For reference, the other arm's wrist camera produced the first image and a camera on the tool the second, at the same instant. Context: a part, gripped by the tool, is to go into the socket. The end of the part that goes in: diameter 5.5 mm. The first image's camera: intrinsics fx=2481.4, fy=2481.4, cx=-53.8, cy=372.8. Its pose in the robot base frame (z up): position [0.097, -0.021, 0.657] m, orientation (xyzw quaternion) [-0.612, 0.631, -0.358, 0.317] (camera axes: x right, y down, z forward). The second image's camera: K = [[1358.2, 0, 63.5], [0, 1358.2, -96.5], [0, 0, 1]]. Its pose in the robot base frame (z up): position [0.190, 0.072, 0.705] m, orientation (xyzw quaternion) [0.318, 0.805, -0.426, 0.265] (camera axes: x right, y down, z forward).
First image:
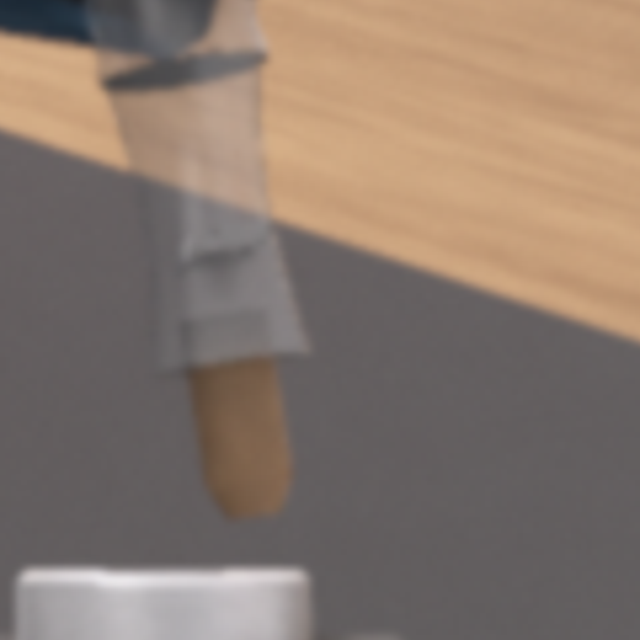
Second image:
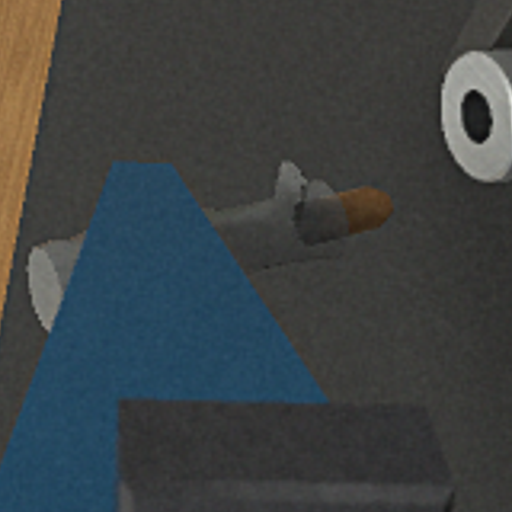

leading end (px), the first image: (254, 516)
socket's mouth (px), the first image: (164, 572)
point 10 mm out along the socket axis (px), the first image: (163, 385)
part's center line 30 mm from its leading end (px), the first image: (178, 42)
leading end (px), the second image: (384, 203)
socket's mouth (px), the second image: (475, 116)
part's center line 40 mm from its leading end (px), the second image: (113, 273)
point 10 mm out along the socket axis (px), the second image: (403, 122)
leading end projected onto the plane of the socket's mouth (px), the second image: (405, 201)
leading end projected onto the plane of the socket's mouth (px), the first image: (254, 565)

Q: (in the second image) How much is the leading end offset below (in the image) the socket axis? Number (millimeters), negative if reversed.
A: 9.6

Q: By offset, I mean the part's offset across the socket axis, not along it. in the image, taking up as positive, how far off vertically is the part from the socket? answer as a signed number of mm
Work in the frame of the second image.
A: -9.6 mm

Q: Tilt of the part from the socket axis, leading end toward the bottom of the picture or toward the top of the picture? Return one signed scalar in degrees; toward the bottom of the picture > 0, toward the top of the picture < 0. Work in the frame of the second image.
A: -6.7

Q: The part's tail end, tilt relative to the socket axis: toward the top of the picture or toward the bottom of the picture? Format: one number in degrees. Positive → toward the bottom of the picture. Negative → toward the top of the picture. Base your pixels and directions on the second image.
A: 6.7

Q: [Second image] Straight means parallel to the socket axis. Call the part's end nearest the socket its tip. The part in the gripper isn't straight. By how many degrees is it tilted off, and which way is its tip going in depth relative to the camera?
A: 5.4°, tip away from the camera

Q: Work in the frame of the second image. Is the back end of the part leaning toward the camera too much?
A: Yes

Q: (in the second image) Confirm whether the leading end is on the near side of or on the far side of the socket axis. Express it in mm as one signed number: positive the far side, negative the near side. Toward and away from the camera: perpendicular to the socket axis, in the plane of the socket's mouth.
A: 18.8

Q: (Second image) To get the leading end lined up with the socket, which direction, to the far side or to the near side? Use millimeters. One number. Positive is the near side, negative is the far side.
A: 18.8
